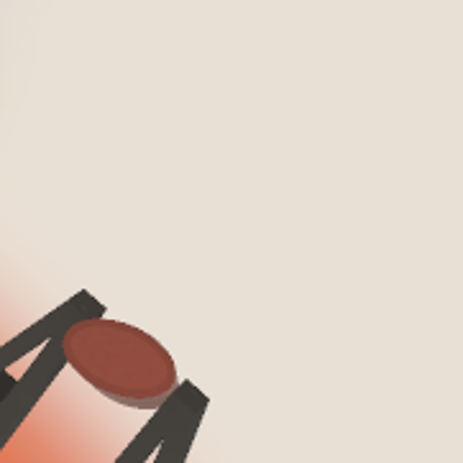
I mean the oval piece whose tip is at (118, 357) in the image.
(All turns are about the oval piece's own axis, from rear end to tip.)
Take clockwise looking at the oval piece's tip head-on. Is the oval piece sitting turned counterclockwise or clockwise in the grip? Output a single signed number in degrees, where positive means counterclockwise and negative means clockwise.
+18

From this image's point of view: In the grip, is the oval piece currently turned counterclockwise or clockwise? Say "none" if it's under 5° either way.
Counterclockwise

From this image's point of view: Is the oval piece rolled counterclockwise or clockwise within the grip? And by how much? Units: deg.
18° counterclockwise
